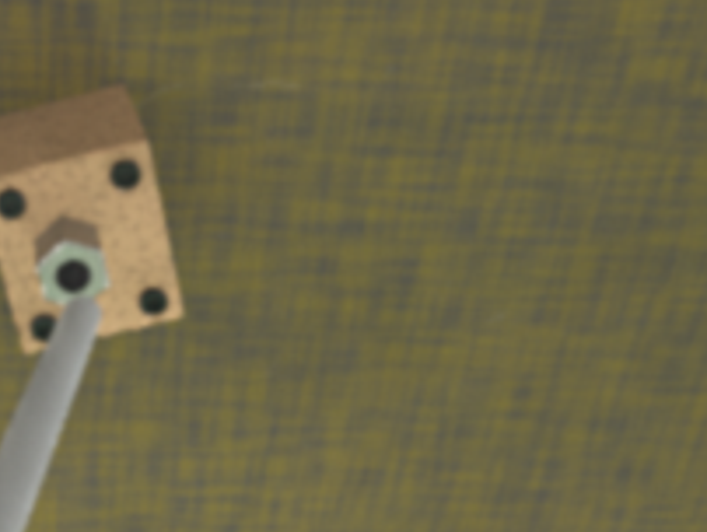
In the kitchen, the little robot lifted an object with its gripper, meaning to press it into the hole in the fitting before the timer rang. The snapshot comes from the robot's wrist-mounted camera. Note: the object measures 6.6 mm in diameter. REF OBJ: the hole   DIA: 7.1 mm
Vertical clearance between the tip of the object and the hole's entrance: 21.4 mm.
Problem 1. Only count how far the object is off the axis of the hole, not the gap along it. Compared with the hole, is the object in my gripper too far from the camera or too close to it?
It's too close to the camera.

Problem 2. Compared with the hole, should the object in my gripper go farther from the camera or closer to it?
It should go farther from the camera.

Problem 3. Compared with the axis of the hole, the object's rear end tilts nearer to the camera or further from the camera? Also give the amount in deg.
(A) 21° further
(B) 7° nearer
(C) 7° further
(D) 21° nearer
B

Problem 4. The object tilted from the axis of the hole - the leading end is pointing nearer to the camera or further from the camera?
Further
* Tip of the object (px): (82, 313)
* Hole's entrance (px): (73, 276)
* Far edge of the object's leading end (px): (85, 331)
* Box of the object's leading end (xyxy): [63, 295, 101, 331]
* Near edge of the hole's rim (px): (70, 259)
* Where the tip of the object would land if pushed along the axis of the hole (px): (74, 264)
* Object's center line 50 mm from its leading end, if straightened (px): (111, 477)
